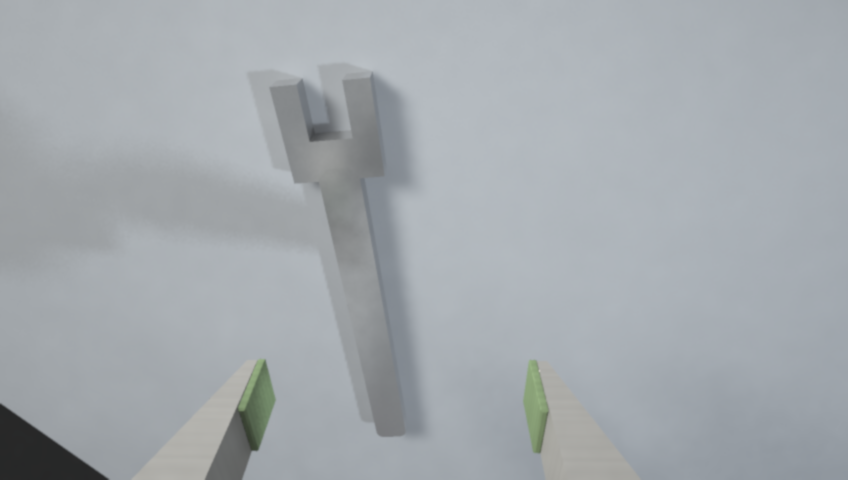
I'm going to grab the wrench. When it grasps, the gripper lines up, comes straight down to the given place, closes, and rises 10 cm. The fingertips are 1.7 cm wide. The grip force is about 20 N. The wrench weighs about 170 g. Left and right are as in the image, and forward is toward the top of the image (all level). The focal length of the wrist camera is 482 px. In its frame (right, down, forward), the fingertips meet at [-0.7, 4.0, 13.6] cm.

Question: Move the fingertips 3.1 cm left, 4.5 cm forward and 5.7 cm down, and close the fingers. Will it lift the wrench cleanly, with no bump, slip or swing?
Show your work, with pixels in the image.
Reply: Open fingertips: [204, 155] and [418, 154]
Their height above the table: 0.4 cm
Way in: clear.
The fingers overlap it by 0.5 cm from their tips.
Width at the pads: 3.2 cm
Once gripped, the pads press on it about 5° from head-on.
Weight: about 170 g
Center of mass: [362, 278], 5.1 cm horizontally from the middle of where it's gripped
The pads can hold that.
Answer: Yes.
